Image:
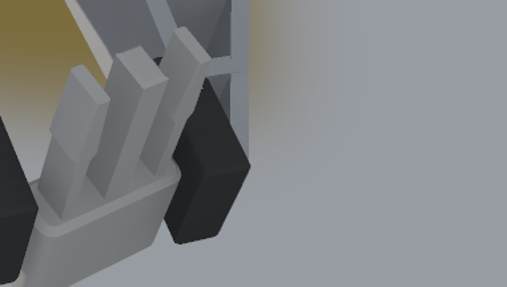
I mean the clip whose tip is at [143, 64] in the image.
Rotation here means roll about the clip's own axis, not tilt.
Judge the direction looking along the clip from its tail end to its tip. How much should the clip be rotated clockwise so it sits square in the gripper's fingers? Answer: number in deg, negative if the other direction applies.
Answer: -14
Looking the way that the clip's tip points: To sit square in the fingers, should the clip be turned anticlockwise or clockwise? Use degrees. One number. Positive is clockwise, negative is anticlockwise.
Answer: -14
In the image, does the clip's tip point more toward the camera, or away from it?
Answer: Toward
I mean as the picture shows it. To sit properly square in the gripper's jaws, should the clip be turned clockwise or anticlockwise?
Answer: Clockwise
